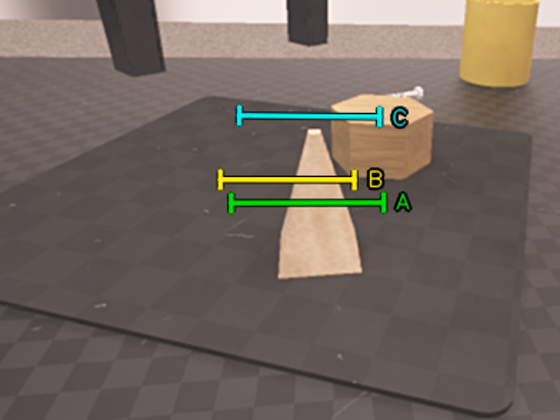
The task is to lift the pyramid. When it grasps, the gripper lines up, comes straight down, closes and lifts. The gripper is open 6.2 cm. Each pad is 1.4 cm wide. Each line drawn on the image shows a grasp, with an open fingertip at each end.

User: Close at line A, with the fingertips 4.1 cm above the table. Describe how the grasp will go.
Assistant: The fingers miss it, and close on air.
